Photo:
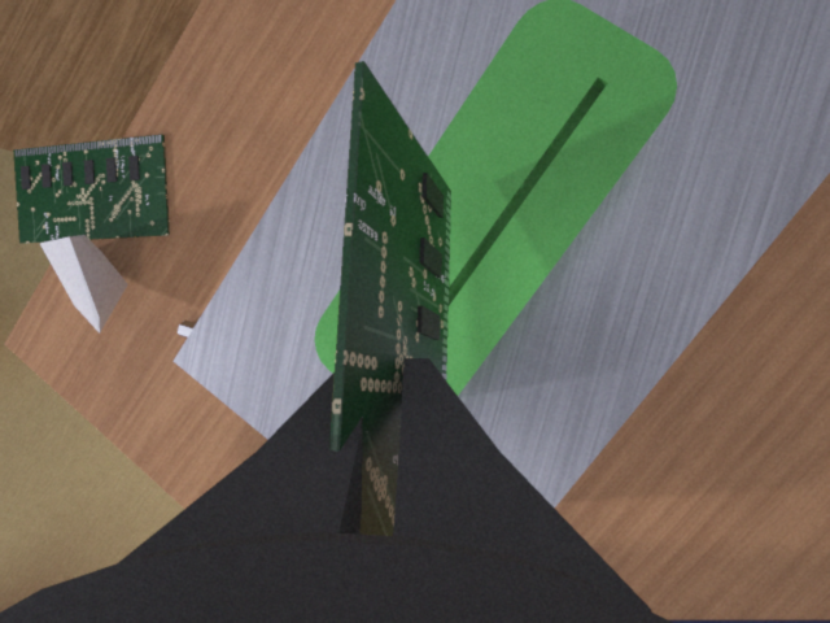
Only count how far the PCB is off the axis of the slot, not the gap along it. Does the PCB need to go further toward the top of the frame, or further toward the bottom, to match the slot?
Further toward the top
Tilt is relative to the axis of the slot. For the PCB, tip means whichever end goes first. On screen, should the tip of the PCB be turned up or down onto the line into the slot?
up
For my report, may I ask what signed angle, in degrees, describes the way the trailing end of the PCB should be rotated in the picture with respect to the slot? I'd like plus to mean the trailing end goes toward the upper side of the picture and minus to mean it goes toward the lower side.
-14°
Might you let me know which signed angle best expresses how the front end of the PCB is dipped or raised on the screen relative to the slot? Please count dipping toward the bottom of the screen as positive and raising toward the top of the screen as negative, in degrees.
+14°
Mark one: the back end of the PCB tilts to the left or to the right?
left
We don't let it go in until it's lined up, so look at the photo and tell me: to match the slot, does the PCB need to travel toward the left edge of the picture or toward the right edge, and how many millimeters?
Toward the right edge, 8.4 mm
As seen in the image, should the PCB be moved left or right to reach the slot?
Right
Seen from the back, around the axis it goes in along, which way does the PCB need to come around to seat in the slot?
Clockwise
